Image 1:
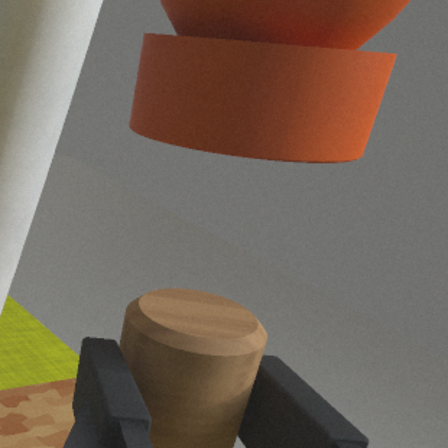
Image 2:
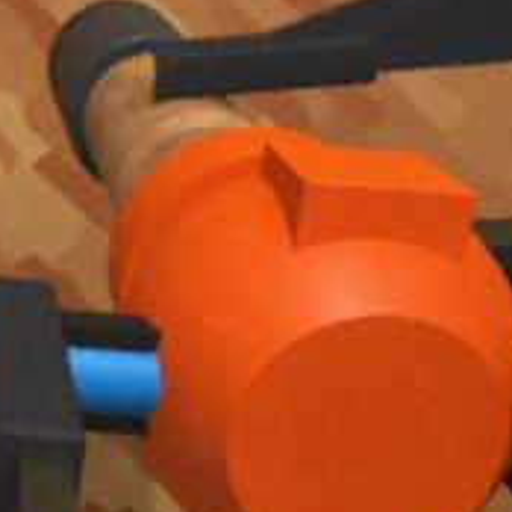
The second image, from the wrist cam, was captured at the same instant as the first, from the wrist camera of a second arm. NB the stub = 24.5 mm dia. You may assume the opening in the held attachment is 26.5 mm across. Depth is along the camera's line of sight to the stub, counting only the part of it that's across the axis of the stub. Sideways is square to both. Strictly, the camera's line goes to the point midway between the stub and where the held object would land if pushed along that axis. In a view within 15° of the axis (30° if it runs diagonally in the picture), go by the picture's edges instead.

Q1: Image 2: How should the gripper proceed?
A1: It's lined up and straight, so guide it straight on.
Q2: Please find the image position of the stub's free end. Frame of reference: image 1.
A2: (197, 311)
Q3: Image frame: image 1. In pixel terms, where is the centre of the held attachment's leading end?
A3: (239, 139)
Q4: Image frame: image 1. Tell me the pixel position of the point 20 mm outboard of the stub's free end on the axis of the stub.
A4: (224, 199)
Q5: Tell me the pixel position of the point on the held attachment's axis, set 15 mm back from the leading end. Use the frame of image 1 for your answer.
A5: (266, 30)
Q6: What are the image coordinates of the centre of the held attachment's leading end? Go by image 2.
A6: (244, 261)
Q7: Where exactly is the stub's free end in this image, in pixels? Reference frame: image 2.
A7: (200, 196)
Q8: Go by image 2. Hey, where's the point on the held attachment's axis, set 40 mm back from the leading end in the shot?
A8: (338, 402)
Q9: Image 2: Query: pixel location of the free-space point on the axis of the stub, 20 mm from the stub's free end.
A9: (228, 238)
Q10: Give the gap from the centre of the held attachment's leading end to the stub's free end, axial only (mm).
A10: 29.4 mm
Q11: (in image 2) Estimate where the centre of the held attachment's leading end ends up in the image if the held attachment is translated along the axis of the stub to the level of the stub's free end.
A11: (200, 196)
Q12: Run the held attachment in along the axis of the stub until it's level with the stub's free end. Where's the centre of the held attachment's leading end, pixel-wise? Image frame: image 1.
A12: (197, 311)
